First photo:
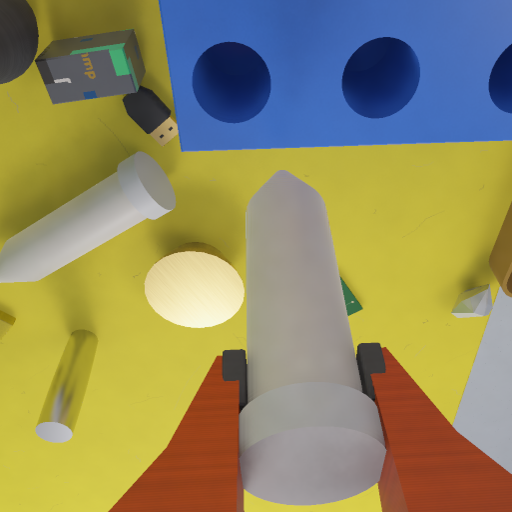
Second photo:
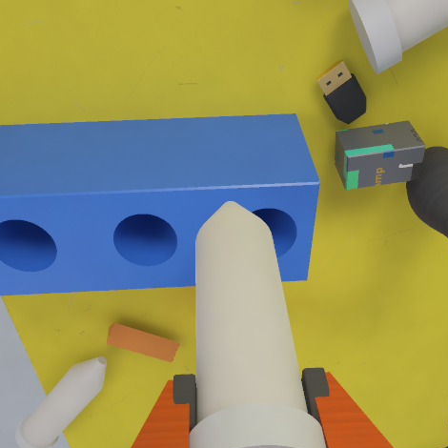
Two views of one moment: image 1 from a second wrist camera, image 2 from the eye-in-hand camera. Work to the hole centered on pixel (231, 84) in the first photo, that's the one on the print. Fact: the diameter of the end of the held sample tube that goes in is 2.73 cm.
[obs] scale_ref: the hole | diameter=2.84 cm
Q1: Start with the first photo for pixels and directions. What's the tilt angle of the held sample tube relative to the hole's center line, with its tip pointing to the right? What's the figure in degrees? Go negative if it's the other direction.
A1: -1
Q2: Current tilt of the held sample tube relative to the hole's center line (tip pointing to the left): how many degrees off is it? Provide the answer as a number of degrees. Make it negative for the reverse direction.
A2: 1
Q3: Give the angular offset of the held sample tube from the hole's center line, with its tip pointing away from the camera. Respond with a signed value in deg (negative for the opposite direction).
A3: -2
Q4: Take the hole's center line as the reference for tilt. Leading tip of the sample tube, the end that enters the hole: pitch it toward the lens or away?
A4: Away
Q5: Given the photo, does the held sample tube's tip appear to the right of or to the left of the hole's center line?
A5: right
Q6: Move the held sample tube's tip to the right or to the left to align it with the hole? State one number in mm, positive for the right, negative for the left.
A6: -18
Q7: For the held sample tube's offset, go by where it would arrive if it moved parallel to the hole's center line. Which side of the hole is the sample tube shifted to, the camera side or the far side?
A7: The far side, 27 mm.
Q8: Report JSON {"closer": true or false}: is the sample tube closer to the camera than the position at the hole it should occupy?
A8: {"closer": false}
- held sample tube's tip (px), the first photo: [282, 178]
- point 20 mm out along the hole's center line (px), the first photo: [230, 105]
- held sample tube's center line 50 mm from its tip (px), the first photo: [291, 264]
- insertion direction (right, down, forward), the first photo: [-0.04, -0.68, 0.74]
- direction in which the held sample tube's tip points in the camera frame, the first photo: [-0.05, -0.71, 0.71]
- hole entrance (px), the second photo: [265, 235]
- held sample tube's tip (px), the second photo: [230, 209]
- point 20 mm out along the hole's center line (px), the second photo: [270, 263]
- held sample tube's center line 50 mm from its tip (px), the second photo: [238, 291]
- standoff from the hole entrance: 20 mm
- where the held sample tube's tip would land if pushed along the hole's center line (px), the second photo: [227, 182]
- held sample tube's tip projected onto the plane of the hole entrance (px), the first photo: [280, 153]
